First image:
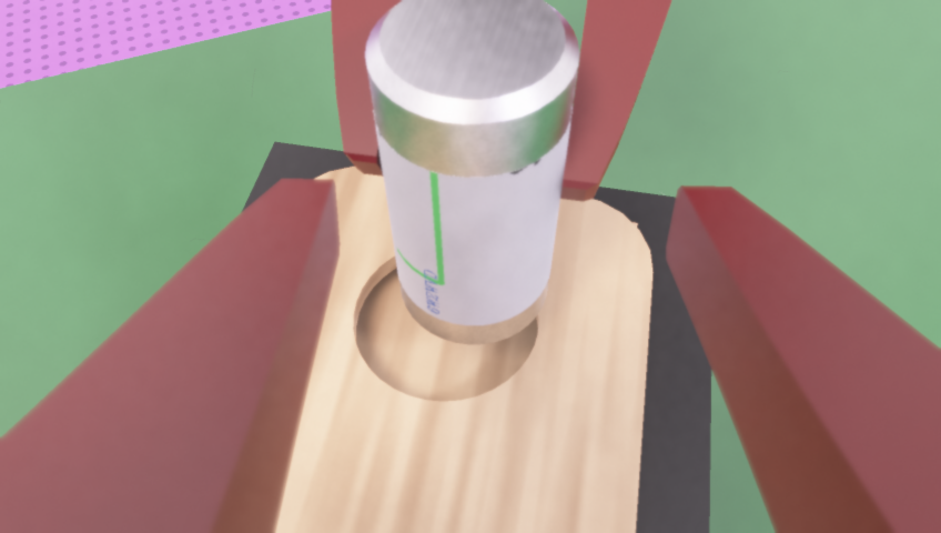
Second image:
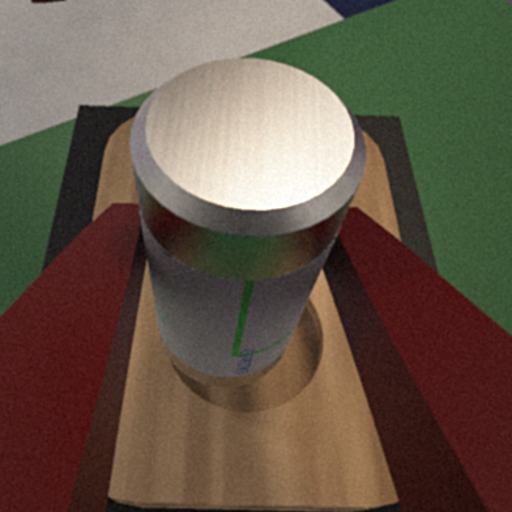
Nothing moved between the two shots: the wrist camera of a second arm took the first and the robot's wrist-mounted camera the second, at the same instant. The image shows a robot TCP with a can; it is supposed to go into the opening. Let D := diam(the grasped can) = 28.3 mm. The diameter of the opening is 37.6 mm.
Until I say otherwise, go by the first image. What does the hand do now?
Shift the can 5.7 mm to the left. Then slide it straight in.

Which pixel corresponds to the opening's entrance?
(446, 315)

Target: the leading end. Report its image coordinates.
(474, 285)

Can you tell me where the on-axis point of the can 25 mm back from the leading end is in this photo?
(473, 202)

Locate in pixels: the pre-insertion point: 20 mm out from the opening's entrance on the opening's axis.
(442, 257)

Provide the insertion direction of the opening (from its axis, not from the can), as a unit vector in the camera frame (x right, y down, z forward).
[0.01, 0.58, 0.82]

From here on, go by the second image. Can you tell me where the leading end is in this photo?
(223, 325)

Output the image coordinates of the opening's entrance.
(244, 331)

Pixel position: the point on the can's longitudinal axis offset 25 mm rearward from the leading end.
(231, 269)

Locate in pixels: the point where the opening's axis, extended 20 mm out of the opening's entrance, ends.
(253, 293)

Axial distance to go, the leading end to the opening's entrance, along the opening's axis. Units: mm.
8.8 mm

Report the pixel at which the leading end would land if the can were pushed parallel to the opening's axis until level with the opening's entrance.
(222, 340)

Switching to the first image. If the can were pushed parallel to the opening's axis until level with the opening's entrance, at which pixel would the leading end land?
(474, 309)
